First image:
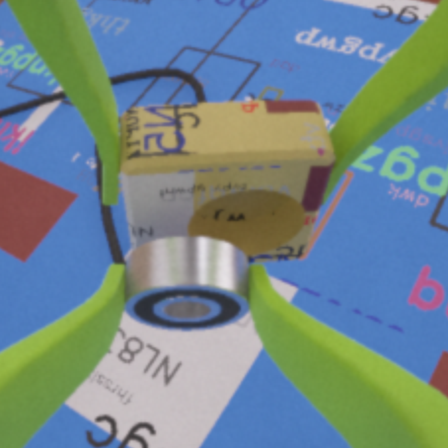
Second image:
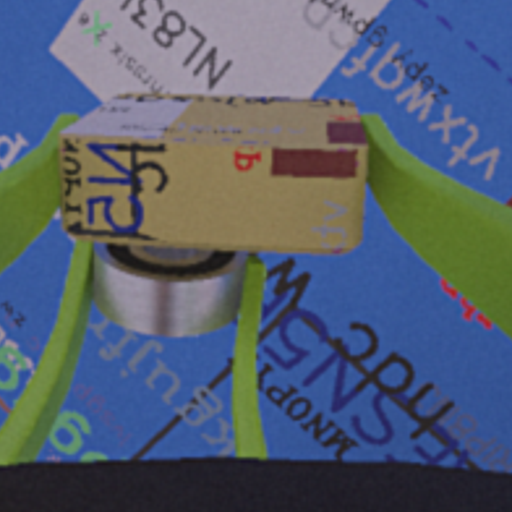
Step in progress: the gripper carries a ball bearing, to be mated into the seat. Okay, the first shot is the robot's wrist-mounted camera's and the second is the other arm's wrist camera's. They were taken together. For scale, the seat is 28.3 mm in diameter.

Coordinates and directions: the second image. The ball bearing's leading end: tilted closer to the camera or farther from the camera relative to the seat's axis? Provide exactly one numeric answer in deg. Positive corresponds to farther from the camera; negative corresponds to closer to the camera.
-4
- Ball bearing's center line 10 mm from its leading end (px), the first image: (187, 306)
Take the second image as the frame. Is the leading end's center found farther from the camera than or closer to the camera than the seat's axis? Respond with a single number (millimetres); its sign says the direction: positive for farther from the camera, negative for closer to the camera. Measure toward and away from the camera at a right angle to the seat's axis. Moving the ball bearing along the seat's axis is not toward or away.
2.9
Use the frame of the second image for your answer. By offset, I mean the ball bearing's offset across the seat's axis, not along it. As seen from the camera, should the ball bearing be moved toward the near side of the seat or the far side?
near
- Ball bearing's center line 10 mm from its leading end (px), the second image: (167, 295)
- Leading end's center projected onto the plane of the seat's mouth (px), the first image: (184, 232)
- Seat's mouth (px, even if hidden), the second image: (253, 204)
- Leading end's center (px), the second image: (170, 246)
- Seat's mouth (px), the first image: (246, 225)
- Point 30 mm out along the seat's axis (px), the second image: (249, 356)
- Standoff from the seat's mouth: 9.2 mm
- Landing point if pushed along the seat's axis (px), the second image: (170, 198)
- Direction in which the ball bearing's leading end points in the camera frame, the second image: [0.08, -0.98, -0.20]
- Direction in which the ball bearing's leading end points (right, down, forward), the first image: [0.00, -0.87, 0.49]
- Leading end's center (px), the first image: (186, 265)
